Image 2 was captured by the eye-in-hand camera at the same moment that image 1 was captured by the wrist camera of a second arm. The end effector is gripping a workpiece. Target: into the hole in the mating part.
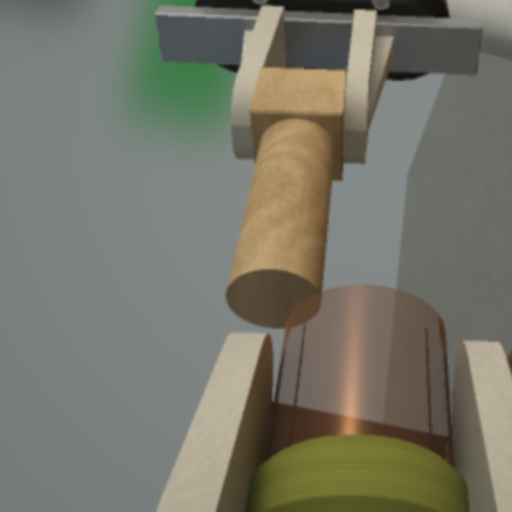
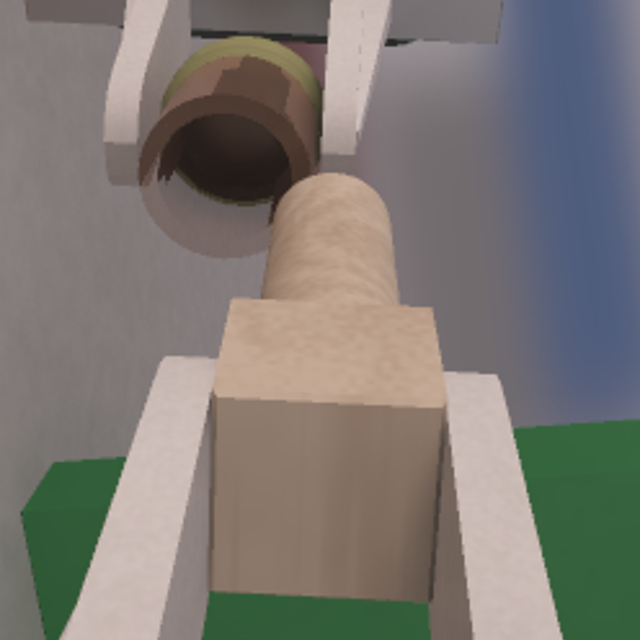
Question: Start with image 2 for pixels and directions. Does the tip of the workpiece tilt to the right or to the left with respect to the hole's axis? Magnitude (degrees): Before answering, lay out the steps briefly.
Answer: Tip at (331, 229)
50 mm back along its center line: (325, 453)
If it were straight, that would be at (317, 455)
The difference has a component of 7.5 px to the right
At about 11.15 px/mm, that's 7.5 / 11.15 = 0.7 mm
Its tail end leans asin(0.7 / 50) = 1° that way, so its tip points to the left
=> 1° left
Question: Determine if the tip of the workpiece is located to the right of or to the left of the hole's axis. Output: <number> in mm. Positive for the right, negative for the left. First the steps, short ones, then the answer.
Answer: Tip at (331, 229), hole at (224, 177)
Gap along the axis ≈ 8.6 mm
Pushed straight in, it lands at (333, 204)
Its miss has a component of 111.4 px to the right
Scale that way ≈ 6.93 px/mm
Offset = 111.4 / 6.93 = 16.1 mm
=> 16.1
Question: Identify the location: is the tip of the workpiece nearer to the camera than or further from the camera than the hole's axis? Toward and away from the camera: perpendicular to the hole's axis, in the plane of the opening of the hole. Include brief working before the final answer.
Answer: Image 2: tip at (331, 229), hole at (224, 177)
Image 1: tip at (273, 300), hole at (365, 335)
Let g be the gap along the axis, d the offset away from image 2's camera, and s the offset to the right in image 2
s ≈ 16.1 mm
In image 2 it looks 1.9 mm out along the axis: 0.37 g + 0.92 d - 0.13 s = 1.9
In image 1 it looks 5.2 mm out along the axis: 0.82 g - 0.56 d - 0.09 s = 5.2
Solving: g = 8.7 mm, d = 0.8 mm
=> Further
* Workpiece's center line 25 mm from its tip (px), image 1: (290, 196)
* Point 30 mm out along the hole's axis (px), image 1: (371, 200)
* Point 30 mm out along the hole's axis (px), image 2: (192, 270)
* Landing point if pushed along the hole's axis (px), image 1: (265, 344)
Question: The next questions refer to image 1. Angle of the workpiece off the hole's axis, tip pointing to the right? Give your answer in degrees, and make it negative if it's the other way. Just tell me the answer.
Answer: 1
